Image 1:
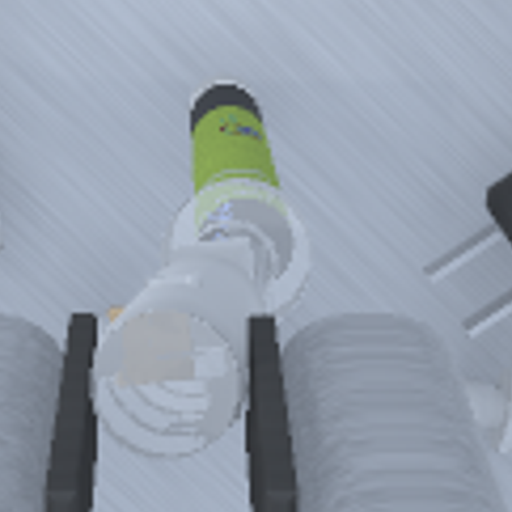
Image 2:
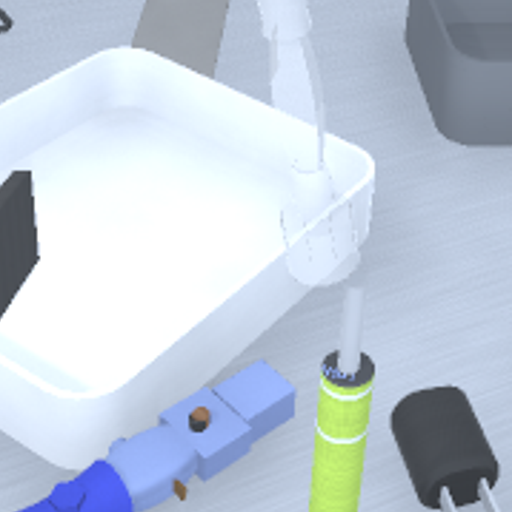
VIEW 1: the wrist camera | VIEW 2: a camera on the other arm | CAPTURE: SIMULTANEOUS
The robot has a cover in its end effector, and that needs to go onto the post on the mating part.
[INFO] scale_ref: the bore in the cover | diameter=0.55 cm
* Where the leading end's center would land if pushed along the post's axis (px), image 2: [322, 276]
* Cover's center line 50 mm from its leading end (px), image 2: [294, 77]
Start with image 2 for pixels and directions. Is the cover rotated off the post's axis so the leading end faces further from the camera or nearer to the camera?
Further
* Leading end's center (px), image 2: [323, 262]
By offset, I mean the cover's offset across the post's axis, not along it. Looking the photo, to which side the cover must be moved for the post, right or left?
Right
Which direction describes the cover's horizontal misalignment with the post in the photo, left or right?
Left
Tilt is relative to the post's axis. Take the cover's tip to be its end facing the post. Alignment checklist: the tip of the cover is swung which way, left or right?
right
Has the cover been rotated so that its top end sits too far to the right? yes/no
no
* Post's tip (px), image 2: [357, 280]
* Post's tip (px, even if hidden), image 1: [254, 303]
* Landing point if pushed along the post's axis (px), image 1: [239, 238]
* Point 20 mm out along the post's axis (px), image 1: [262, 355]
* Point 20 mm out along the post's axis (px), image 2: [364, 211]
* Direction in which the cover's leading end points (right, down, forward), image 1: [0.05, -0.03, 1.00]
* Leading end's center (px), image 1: [241, 248]
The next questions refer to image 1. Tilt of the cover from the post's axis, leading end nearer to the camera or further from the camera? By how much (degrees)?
Further, 10°
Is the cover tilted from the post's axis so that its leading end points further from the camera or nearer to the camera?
Further
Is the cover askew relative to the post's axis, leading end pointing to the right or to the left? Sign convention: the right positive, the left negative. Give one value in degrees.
3
